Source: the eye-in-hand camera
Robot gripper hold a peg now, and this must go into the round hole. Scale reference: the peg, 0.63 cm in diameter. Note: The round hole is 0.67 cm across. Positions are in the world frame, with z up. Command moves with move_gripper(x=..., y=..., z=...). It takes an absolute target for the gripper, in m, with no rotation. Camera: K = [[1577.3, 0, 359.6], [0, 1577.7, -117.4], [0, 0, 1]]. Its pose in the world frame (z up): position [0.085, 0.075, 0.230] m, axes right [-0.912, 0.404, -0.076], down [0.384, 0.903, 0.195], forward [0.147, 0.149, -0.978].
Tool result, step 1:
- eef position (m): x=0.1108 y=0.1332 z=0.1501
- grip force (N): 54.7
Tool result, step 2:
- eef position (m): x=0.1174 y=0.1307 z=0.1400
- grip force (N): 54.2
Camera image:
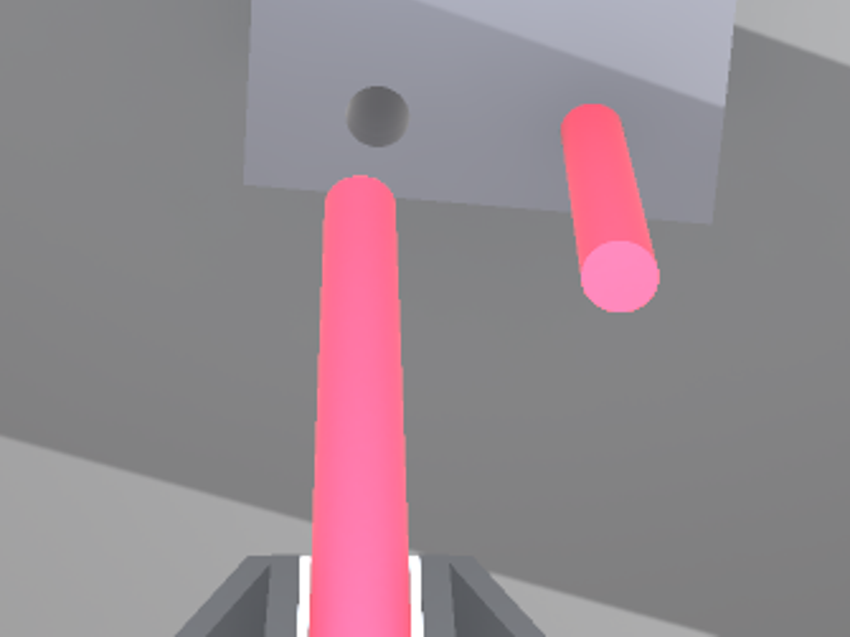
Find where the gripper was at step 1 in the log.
x=0.1108 y=0.1332 z=0.1501

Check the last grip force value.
54.2 N

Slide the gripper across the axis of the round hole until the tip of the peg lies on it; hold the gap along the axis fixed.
move_gripper(x=0.1174, y=0.1308, z=0.1400)
